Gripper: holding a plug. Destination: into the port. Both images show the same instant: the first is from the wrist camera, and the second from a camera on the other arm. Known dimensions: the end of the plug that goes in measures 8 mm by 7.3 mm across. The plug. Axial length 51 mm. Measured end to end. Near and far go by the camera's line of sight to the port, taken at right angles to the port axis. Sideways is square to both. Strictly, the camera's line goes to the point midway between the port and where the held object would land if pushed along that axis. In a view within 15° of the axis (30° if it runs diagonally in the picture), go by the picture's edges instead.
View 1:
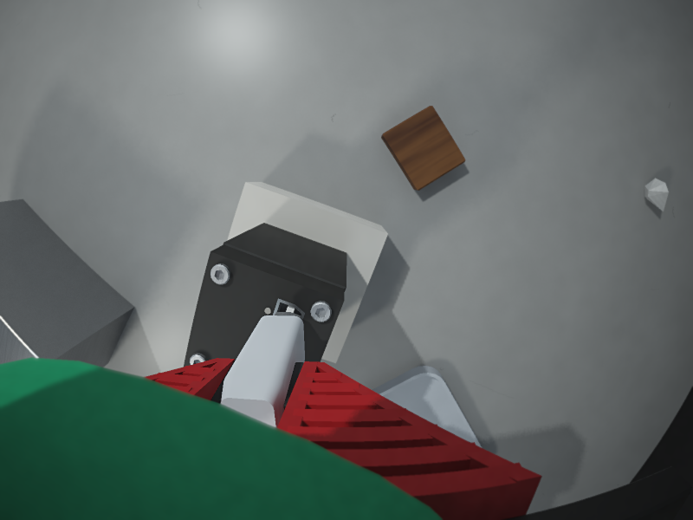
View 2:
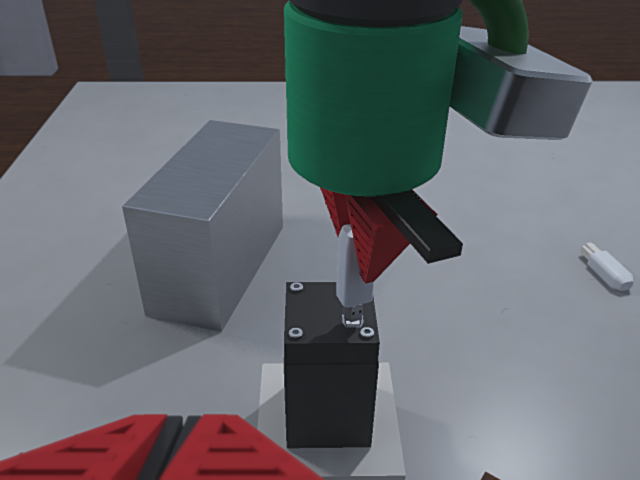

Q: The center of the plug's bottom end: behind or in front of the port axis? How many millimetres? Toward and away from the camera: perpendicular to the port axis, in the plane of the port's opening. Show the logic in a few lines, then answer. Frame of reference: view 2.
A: View 2: tip at (353, 316), port at (352, 321)
View 1: tip at (289, 324), port at (287, 317)
Let g be the gap along the axis, d the offset away from view 2's camera, and s the offset to the right in view 2
s ≈ 0.0 mm
In view 2 it looks 2.2 mm out along the axis: 0.73 g + 0.68 d = 2.2
In view 1 it looks 1.2 mm across the axis (right is positive): -1.0 d + 0.03 s = 1.2
Solving: g = 4.1 mm, d = -1.2 mm
=> 1.2 mm in front
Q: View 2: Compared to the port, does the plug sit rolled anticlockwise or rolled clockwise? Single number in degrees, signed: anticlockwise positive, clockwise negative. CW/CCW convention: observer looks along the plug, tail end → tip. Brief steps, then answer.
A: Across its tip, its midline runs from (345, 318) to (360, 314)
Matched to the port, that would run from (344, 316) to (361, 316)
So it's rolled about 20° anticlockwise
=> 20
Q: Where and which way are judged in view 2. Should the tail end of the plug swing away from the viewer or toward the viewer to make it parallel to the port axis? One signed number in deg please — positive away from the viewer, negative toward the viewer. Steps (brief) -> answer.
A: If it were straight, the plug would be seen about 47° from end-on
It's seen about 47° from end-on
Its tail end leans 47 - 47 = 0°
=> 0
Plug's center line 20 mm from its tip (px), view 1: (277, 352)
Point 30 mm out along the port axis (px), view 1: (268, 361)
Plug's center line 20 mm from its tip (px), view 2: (355, 284)
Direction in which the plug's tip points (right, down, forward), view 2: [-0.01, 0.81, 0.58]
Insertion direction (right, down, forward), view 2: [-0.01, 0.81, 0.58]
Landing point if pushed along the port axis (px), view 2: (352, 322)
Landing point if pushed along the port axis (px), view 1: (290, 319)
